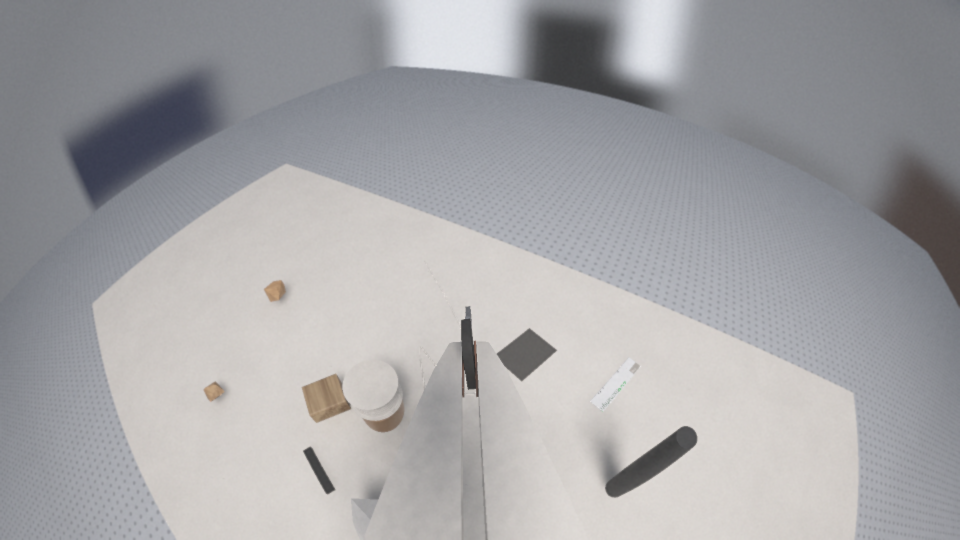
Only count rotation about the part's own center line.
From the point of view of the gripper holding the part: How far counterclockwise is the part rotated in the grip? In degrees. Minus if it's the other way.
5
